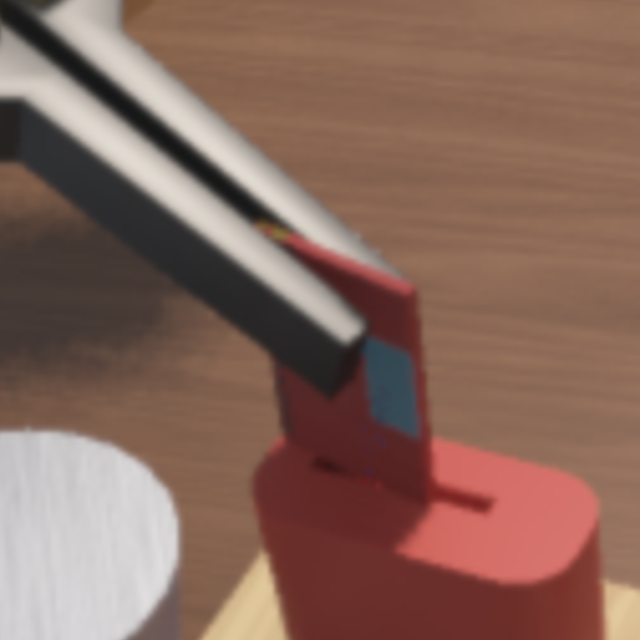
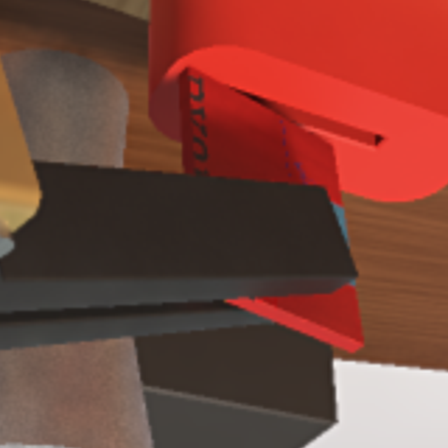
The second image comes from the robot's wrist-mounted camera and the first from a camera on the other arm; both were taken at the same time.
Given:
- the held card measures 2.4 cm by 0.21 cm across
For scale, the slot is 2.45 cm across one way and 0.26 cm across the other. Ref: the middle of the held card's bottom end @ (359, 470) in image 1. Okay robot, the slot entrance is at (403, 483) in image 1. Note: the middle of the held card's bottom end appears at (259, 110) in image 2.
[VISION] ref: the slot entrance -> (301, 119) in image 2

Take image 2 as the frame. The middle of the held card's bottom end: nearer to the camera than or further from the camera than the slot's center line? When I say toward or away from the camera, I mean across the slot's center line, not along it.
Nearer
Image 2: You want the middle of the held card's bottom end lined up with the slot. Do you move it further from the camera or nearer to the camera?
Further
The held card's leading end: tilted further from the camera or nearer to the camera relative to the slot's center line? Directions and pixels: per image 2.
Further
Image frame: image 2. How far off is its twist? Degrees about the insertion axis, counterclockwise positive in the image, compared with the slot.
-13
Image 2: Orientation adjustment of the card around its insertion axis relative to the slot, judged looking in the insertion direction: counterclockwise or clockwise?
counterclockwise
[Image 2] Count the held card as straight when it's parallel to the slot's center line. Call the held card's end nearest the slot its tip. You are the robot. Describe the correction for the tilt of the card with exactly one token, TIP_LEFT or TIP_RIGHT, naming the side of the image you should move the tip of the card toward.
TIP_RIGHT
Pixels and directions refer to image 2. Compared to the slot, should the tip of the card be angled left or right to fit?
Right.
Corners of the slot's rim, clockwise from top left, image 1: (322, 453), (495, 499), (486, 513), (313, 466)
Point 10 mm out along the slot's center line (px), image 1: (393, 424)
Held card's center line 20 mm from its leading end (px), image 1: (342, 340)
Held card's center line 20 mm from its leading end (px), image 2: (272, 233)
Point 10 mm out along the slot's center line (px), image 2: (306, 181)
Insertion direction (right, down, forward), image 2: [-0.10, -0.84, 0.53]
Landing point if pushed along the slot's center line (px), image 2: (259, 107)
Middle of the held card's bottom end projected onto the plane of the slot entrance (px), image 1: (359, 473)
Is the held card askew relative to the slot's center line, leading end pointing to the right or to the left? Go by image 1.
Left
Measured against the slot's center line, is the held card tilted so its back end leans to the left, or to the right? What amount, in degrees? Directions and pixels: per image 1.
3° right
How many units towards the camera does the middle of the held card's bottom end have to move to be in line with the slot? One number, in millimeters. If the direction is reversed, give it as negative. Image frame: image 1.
+3.0
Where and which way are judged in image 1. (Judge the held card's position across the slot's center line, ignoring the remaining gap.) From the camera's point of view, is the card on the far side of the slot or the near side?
The far side
